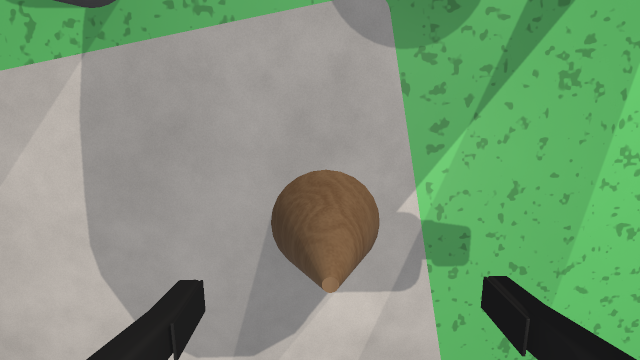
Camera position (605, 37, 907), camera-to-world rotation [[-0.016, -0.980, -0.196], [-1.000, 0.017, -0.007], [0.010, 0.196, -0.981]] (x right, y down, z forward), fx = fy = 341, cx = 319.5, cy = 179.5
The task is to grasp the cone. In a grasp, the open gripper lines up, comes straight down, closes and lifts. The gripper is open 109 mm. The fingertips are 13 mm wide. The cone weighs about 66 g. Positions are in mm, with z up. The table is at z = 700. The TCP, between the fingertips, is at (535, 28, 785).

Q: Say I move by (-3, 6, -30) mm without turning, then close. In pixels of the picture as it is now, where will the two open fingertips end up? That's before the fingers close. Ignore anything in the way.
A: (213, 268) and (439, 265)

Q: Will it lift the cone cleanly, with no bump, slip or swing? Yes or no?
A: Yes

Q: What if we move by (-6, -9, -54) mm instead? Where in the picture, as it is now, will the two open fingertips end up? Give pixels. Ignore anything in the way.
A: (253, 253) and (450, 250)

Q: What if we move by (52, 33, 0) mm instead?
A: (100, 165) and (401, 162)

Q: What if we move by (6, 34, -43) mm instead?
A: (164, 242) and (377, 239)
